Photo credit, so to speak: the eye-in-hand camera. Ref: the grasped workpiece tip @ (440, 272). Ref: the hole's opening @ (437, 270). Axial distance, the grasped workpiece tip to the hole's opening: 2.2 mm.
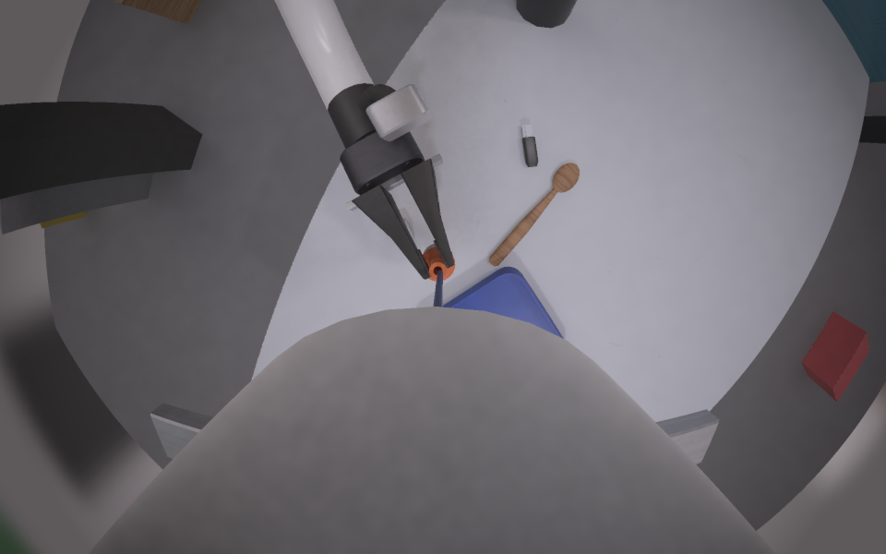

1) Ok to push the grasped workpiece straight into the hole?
No. Move the grasped workpiece 2 mm to the left and 1 mm toward the top of the picture. Then push it straight in.
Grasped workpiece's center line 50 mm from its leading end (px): (439, 287)
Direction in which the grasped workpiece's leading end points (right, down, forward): [0.00, -0.19, 0.98]
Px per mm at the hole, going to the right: 1.3
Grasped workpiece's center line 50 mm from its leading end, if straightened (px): (440, 286)
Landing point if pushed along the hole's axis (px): (440, 272)
